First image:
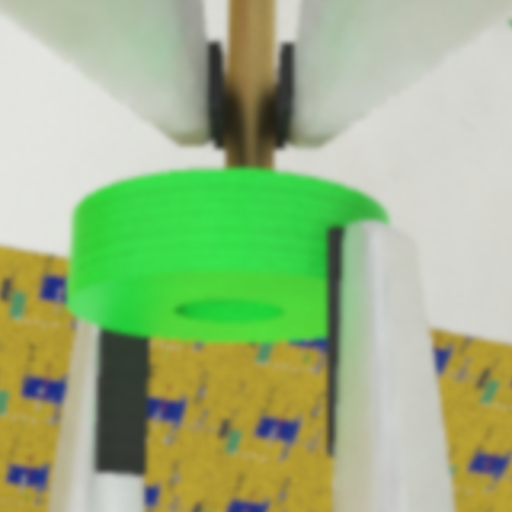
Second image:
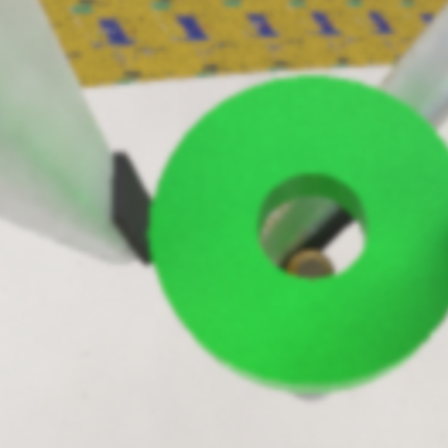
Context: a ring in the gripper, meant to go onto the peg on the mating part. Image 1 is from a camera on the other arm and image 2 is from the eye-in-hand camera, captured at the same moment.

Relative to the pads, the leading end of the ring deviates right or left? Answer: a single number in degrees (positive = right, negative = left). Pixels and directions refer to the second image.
0
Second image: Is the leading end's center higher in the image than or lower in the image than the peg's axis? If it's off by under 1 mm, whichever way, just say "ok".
Higher
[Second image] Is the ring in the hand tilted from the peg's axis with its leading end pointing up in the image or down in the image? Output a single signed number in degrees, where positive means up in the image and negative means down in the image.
0
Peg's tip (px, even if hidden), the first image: [248, 208]
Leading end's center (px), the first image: [230, 220]
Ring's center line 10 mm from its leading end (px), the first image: [229, 304]
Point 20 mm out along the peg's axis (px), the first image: [246, 375]
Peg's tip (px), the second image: [310, 272]
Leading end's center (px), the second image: [311, 245]
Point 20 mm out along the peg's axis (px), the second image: [310, 237]
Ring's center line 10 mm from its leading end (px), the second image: [312, 227]
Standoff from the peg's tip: 2.2 mm
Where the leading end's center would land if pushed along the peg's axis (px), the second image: [311, 249]
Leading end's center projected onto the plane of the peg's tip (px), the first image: [231, 202]
